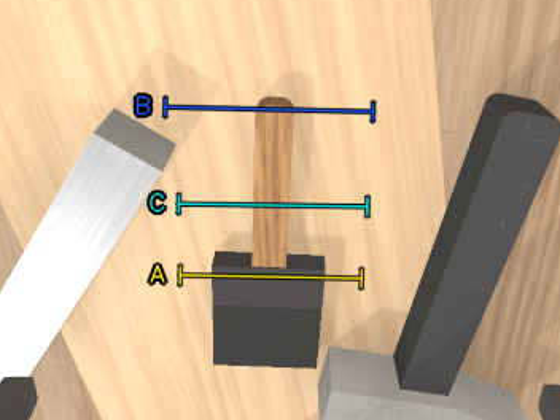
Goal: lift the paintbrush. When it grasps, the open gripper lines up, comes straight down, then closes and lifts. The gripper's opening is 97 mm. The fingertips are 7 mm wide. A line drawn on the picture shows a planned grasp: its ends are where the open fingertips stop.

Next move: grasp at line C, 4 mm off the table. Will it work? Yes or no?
Yes
